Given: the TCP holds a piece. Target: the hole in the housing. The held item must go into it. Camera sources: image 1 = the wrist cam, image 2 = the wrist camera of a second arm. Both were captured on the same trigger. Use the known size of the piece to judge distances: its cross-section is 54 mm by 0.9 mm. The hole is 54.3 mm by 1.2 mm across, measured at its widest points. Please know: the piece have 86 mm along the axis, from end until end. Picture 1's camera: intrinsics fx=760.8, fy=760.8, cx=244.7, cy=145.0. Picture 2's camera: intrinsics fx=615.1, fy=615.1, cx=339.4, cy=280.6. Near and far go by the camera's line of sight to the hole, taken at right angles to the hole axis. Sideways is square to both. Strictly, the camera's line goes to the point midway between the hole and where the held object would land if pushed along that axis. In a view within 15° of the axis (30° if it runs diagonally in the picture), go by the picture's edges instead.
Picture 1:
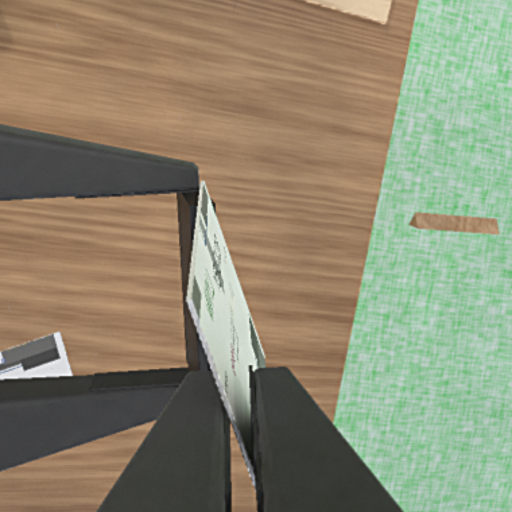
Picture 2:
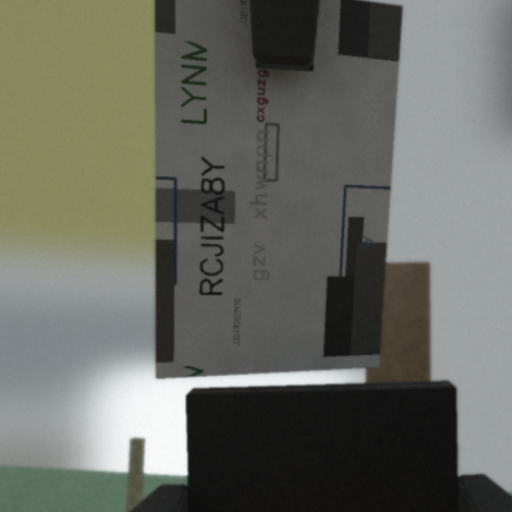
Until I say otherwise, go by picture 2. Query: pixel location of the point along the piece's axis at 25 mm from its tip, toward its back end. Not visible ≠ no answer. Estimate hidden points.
[276, 269]
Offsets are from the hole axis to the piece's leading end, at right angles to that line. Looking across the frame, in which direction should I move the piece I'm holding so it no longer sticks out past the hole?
To the right.
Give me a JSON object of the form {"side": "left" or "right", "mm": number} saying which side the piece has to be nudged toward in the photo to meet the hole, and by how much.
{"side": "right", "mm": 11.2}
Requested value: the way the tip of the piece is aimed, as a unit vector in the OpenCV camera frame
[-0.05, 0.98, 0.18]
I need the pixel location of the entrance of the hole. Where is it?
[321, 386]
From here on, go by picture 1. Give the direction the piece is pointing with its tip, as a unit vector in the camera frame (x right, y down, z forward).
[-0.03, -0.18, 0.98]
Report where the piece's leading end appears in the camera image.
[233, 270]
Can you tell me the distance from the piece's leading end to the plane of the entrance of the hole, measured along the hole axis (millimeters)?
2.2
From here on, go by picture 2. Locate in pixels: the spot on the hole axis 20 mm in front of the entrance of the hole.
[319, 298]
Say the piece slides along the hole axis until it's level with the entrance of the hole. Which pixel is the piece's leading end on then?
[273, 381]
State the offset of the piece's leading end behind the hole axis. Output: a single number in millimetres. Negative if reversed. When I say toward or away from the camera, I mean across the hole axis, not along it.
7.8
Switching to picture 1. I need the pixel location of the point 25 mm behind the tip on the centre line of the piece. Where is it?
[234, 304]
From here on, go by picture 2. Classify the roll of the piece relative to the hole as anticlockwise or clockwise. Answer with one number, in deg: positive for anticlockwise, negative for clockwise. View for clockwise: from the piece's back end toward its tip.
16
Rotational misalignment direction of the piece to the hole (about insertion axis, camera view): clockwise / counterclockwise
counterclockwise
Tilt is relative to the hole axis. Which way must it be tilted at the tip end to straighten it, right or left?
right
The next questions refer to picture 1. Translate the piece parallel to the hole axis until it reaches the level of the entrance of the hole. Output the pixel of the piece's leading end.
[232, 268]
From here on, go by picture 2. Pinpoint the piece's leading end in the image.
[273, 372]
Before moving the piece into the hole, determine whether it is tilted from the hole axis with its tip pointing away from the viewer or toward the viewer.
away
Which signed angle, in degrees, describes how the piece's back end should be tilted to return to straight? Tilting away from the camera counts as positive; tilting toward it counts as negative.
+9°
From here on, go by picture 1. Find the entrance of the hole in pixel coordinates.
[208, 310]
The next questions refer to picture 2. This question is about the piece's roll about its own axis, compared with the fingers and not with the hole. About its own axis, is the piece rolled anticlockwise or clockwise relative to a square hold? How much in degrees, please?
16 degrees anticlockwise
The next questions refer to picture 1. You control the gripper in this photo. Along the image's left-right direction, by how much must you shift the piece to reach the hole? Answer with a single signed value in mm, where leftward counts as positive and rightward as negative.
+11.4 mm
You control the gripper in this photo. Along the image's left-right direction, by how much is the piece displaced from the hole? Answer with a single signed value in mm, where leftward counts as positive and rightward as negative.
-11.4 mm
